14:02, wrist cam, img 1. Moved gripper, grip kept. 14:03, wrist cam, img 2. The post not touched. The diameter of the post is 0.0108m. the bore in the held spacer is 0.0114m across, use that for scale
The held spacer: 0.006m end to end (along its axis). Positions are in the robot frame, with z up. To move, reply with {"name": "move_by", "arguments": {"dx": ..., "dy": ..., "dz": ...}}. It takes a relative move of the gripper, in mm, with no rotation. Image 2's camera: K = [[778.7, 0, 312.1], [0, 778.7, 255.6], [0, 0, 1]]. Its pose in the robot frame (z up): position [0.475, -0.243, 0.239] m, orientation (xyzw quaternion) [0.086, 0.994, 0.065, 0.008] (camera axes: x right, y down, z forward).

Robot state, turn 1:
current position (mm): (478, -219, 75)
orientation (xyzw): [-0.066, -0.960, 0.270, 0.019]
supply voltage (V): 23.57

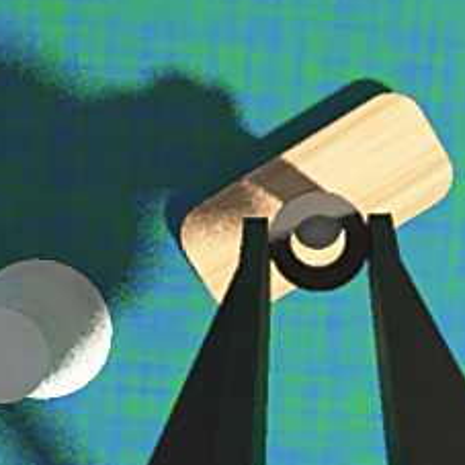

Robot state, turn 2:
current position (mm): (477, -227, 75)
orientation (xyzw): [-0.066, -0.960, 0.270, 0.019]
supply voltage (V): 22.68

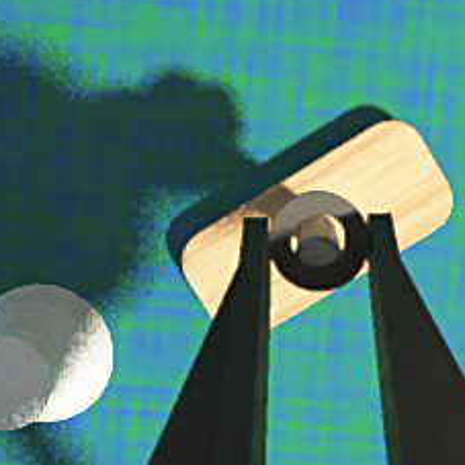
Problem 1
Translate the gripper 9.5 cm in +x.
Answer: {"name": "move_by", "arguments": {"dx": 95, "dy": 0, "dz": 0}}
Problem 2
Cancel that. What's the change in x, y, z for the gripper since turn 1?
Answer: (-1, -8, 0)
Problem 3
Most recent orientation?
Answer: [-0.066, -0.960, 0.270, 0.019]
